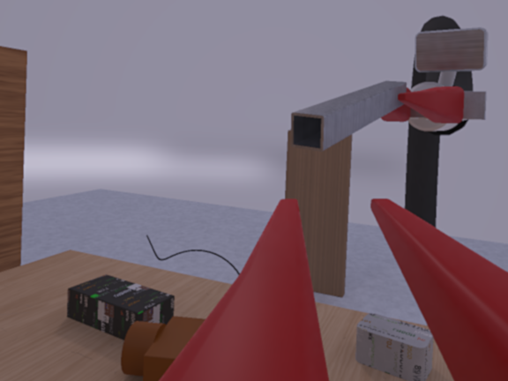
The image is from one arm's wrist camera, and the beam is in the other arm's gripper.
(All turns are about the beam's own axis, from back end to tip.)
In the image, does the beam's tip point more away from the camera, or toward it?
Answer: toward
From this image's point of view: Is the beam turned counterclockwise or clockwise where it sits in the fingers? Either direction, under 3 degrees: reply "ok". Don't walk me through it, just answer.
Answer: clockwise
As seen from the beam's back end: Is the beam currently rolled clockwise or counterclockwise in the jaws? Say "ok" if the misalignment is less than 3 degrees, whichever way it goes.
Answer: counterclockwise
